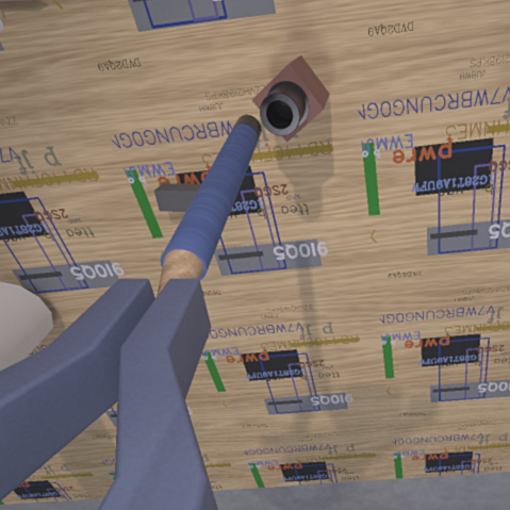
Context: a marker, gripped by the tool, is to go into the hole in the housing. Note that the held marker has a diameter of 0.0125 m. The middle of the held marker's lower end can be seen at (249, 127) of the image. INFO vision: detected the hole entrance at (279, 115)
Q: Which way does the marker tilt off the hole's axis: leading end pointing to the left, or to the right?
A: left
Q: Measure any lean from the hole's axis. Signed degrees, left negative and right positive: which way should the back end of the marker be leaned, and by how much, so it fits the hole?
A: -2°
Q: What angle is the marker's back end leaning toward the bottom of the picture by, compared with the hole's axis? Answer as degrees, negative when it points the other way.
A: 6
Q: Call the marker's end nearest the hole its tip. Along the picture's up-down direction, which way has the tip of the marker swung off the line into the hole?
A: Upward
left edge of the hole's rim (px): (266, 115)
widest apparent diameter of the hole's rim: 30 px
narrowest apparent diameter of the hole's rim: 26 px
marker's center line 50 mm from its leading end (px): (229, 167)
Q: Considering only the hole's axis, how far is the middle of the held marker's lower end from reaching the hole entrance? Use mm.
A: Hard to tell from nearly end-on: about 14 to 42 mm. A side view would settle it.
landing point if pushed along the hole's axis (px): (262, 114)
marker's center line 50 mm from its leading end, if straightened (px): (222, 154)
